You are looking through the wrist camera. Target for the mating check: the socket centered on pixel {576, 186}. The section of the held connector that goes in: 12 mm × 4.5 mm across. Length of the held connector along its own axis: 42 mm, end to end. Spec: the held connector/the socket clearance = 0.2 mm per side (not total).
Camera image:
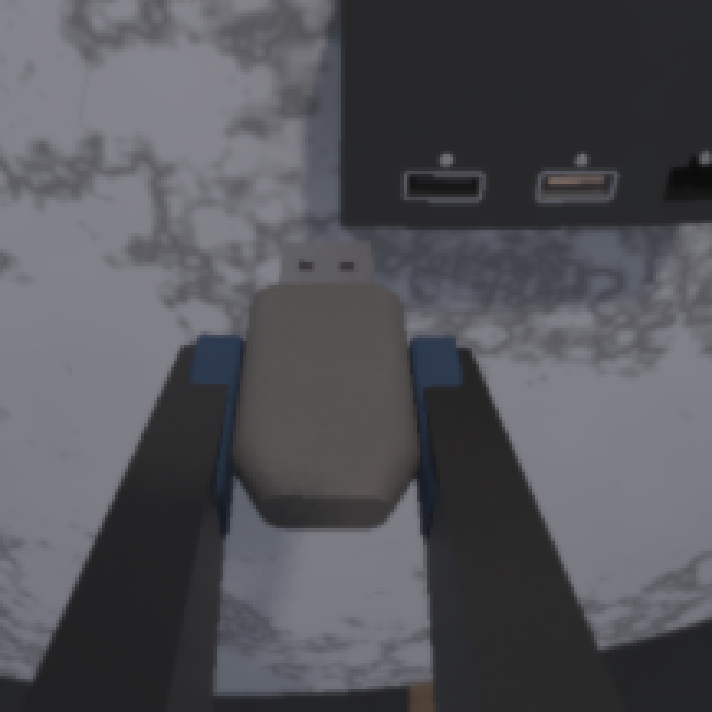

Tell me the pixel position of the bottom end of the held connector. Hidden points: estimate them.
(327, 253)

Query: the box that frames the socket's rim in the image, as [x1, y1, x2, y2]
[539, 173, 614, 199]

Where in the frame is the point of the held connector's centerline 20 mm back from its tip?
(326, 356)

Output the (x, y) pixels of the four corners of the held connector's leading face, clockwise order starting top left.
(282, 239), (371, 240), (370, 266), (283, 265)

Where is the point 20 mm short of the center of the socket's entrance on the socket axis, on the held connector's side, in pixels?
(605, 261)

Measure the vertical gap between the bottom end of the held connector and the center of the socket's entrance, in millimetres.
23

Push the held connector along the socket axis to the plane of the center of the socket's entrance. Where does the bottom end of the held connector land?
(335, 165)

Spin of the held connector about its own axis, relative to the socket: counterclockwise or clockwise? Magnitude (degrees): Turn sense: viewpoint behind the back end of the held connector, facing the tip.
0°

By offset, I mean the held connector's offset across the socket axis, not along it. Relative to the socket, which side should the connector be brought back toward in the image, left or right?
Right

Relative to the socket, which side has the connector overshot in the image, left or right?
Left

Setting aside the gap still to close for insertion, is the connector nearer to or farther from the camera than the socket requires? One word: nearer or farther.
nearer

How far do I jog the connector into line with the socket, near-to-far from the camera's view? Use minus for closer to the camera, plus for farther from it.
+12 mm
